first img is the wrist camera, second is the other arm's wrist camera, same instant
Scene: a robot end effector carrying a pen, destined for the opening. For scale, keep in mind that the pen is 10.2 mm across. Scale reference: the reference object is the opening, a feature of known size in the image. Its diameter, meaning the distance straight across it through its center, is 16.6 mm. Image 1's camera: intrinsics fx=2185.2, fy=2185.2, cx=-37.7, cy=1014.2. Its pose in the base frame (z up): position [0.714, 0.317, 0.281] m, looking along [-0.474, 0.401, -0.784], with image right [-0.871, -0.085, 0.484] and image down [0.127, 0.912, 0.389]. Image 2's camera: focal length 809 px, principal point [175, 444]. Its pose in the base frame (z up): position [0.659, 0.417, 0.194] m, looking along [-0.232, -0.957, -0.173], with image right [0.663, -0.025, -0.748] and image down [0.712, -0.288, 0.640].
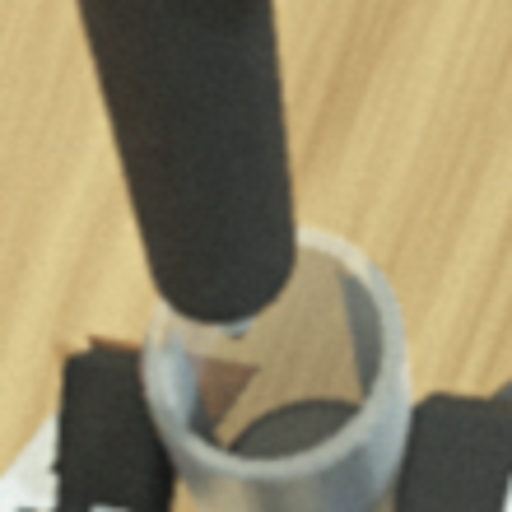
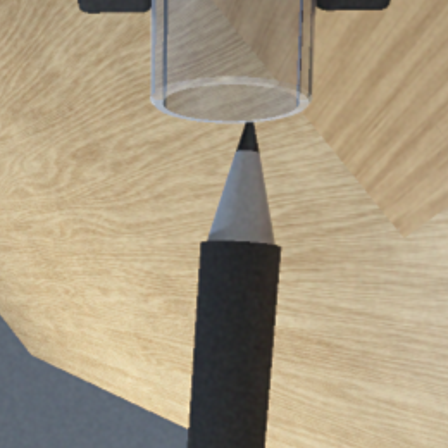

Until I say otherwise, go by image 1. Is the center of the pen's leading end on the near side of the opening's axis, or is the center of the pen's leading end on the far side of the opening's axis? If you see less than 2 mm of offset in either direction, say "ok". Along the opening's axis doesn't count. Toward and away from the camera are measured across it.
ok
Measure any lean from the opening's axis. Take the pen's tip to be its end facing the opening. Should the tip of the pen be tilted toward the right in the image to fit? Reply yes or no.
yes
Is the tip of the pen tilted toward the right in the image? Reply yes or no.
no
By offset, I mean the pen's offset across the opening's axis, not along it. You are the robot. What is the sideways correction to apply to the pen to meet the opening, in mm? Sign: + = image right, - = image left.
+2.0 mm
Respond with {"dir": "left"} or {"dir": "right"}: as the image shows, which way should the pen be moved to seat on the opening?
{"dir": "right"}
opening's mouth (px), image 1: [270, 351]
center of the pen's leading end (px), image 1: [237, 333]
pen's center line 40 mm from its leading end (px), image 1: [188, 66]
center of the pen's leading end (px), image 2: [249, 122]
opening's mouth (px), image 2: [230, 104]
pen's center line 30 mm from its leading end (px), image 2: [231, 367]
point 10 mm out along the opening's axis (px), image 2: [228, 189]
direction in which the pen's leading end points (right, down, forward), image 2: [0.06, -0.98, -0.16]
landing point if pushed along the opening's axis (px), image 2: [250, 105]
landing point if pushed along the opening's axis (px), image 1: [240, 343]
